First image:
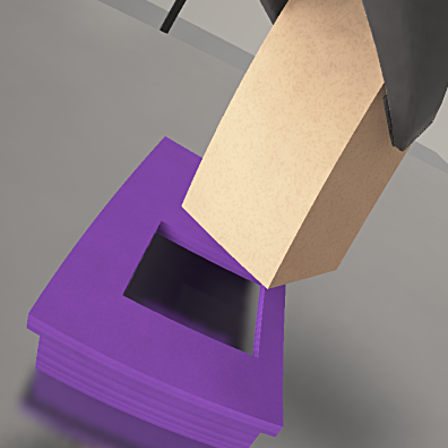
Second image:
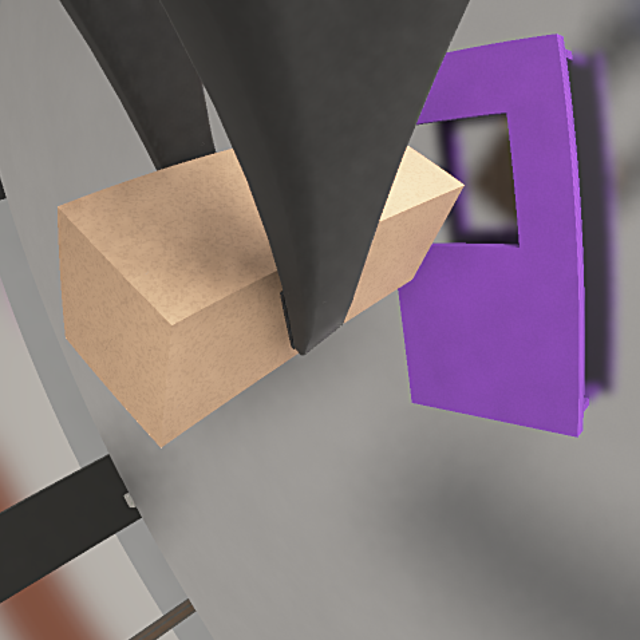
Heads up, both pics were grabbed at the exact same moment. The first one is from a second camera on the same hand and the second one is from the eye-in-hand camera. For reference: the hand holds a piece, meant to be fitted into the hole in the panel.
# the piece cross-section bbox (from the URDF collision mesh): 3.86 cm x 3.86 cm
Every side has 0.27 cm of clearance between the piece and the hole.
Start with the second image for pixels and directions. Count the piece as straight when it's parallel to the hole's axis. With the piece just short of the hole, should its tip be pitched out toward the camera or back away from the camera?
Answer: Out toward the camera

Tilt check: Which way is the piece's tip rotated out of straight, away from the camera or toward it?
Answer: The tip is rotated 1.9° away from the camera.

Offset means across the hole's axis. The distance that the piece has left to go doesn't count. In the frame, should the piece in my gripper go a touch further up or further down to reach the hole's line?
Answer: up

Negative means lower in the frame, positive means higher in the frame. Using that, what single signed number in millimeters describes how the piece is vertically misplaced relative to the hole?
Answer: -1.4 mm

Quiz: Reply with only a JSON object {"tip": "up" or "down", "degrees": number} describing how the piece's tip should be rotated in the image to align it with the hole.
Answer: {"tip": "down", "degrees": 6.2}

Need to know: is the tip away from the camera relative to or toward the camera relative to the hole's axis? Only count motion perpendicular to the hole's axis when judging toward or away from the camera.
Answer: away

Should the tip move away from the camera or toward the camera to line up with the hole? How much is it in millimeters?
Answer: 10.4 mm toward
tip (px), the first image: (261, 240)
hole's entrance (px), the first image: (203, 284)
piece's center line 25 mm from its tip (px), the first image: (298, 171)
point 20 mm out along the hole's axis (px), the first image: (227, 238)
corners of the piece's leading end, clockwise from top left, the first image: (181, 205), (258, 205), (336, 270), (267, 288)
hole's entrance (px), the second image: (454, 183)
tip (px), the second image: (389, 199)
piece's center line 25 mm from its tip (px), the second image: (340, 219)
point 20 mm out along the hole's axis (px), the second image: (421, 188)
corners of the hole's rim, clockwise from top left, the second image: (394, 127), (506, 112), (519, 247), (410, 245)
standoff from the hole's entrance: 23.5 mm
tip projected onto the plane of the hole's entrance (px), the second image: (430, 191)
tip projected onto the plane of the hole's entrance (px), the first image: (231, 293)
